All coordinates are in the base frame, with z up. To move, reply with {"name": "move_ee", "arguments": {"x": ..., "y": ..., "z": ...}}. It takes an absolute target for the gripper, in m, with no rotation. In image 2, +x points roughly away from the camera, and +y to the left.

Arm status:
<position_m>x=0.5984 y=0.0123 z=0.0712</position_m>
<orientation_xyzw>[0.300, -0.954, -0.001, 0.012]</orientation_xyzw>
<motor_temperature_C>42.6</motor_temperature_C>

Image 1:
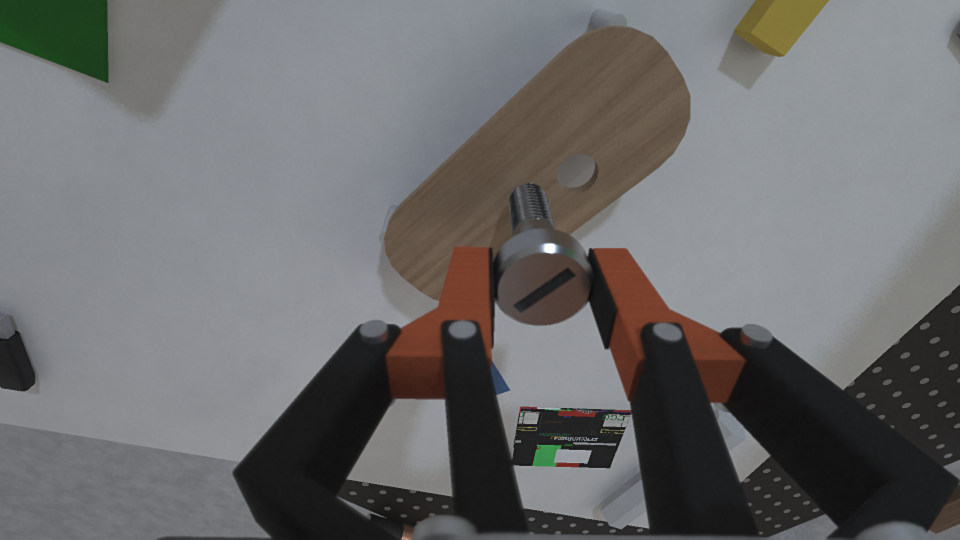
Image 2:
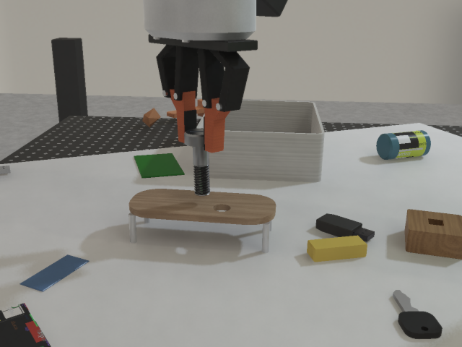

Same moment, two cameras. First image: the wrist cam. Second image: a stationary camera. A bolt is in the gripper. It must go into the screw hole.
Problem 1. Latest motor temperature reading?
42.6 C
